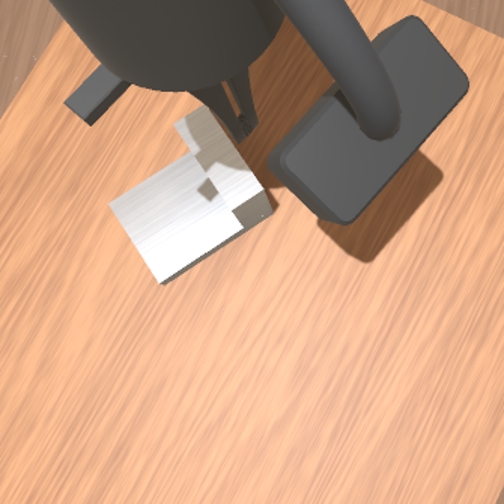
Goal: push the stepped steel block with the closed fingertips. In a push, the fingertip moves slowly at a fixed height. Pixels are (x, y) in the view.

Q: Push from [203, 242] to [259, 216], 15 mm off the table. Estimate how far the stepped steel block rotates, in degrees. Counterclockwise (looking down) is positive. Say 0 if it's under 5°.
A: 27
